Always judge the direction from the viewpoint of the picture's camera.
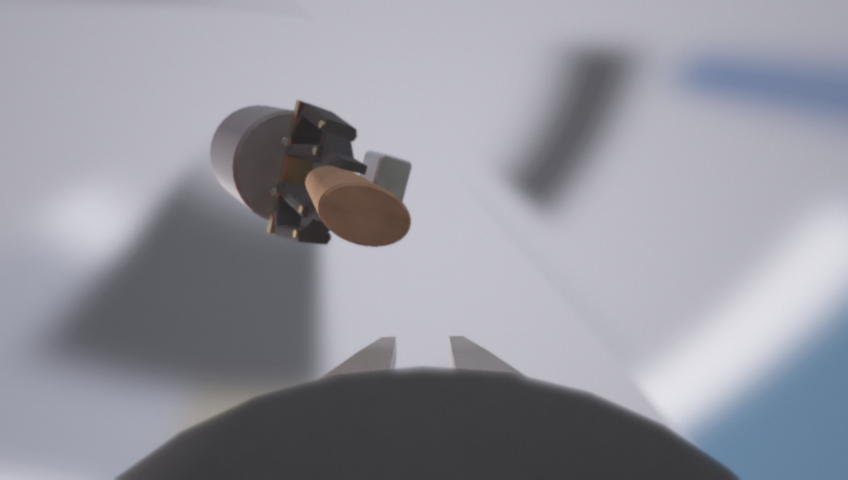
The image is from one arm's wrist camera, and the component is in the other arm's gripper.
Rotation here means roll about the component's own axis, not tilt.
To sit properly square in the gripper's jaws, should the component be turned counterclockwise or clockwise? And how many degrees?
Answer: 3 degrees counterclockwise
